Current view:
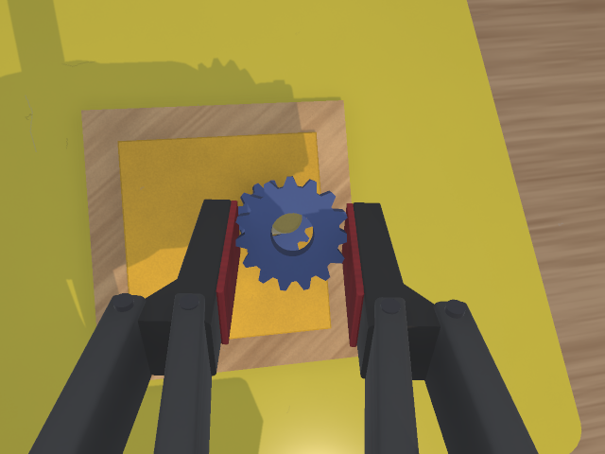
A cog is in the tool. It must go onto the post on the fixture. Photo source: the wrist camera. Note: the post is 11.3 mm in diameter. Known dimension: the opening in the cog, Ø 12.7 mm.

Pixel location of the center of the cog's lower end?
(292,230)

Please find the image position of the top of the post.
(286,216)

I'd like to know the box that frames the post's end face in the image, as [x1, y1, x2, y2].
[272, 203, 299, 230]

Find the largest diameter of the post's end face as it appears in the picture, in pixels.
27

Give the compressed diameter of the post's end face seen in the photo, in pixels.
27

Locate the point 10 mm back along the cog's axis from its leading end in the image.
(292,234)

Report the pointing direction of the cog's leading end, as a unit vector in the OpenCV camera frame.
[-0.01, -0.11, 0.99]

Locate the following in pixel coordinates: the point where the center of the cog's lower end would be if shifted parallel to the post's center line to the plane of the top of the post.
(285,231)

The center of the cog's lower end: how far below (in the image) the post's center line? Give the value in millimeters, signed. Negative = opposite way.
4.9

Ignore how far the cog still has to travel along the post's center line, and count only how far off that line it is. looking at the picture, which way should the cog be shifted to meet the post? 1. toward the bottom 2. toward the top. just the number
2

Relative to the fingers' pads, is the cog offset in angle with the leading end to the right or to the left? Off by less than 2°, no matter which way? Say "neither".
neither

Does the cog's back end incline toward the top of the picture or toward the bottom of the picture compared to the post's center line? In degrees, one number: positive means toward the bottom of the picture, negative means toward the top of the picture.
8

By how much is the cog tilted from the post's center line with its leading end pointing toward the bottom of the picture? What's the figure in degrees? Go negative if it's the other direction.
-8

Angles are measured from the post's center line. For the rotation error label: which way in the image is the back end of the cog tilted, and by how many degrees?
Left, 8°

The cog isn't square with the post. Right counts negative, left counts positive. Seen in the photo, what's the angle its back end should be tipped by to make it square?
-8°
